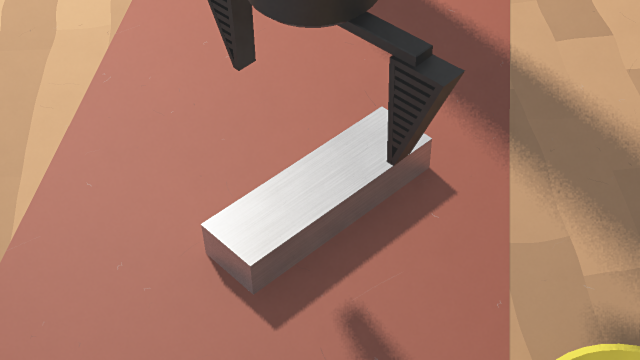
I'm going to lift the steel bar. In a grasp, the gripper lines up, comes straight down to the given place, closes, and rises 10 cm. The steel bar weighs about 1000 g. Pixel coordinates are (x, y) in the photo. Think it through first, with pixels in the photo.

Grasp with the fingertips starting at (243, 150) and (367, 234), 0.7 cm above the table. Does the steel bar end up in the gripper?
Way in: clear.
The fingers overlap it by 1.7 cm from their tips.
Width at the pads: 4.0 cm
Once gripped, the pads press on it head-on.
Weight: about 1000 g
Center of mass: (321, 194), 0.2 cm horizontally from the middle of where it's gripped
The pads can hold that.
Answer: Yes.
